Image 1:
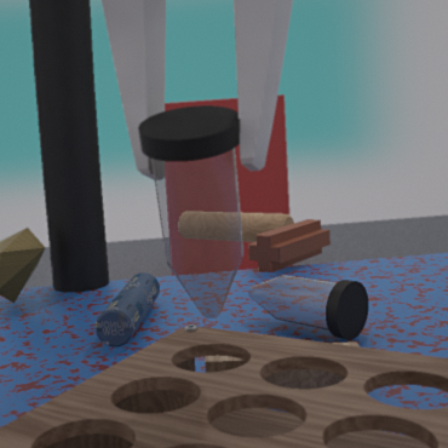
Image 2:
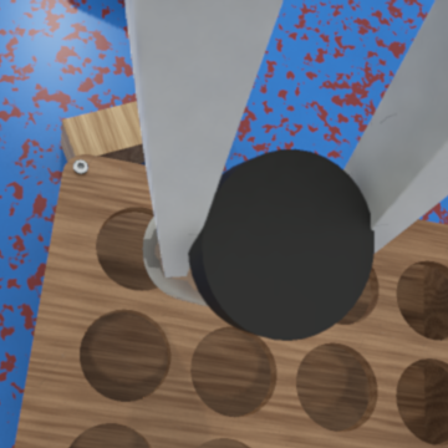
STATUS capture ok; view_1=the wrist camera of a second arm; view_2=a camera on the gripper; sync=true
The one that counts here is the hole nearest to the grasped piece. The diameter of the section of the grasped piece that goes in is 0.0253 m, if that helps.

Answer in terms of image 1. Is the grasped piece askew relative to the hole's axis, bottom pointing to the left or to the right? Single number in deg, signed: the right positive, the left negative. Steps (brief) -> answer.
Bottom at [211, 313]
50 mm back along its center line: [195, 177]
If it were straight, that would be at [201, 165]
The difference has a component of 7.0 px to the left
At about 3.16 px/mm, that's 7.0 / 3.16 = 2.2 mm
Its top leans asin(2.2 / 50) = 3° that way, so its bottom points to the right
Final answer: +3
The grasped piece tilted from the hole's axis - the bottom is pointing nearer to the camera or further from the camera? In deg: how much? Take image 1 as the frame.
18° further
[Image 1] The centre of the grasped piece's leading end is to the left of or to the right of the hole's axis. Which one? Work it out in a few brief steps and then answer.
Bottom at [211, 313], hole at [211, 357]
Gap along the axis ≈ 18.4 mm
Pushed straight in, it lands at [214, 365]
Its miss has a component of 3.2 px to the right
Scale that way ≈ 2.88 px/mm
Offset = 3.2 / 2.88 = 1.1 mm
Final answer: right
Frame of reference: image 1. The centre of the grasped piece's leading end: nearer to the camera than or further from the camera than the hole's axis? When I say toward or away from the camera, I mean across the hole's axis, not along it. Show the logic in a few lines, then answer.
Image 1: bottom at [211, 313], hole at [211, 357]
Image 2: bottom at [165, 250], hole at [139, 248]
Let g be the gap along the axis, d the offset away from image 1's camera, and s the offset to the right in image 1
s ≈ 1.1 mm
In image 1 it looks 14.6 mm out along the axis: 0.94 g + 0.35 d = 14.6
In image 2 it looks 6.7 mm across the axis (right is positive): -0.78 d + 0.62 s = 6.7
Solving: g = 18.4 mm, d = -7.7 mm
Final answer: nearer
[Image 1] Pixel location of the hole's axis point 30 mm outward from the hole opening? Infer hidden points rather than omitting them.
[205, 274]
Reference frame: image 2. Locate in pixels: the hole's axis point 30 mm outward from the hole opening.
[159, 212]
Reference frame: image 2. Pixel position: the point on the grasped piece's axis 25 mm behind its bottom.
[196, 249]
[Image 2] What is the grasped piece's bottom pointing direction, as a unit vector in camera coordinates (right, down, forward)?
[-0.23, -0.08, 0.97]
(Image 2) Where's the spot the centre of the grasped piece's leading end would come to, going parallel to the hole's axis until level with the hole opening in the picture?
[152, 268]
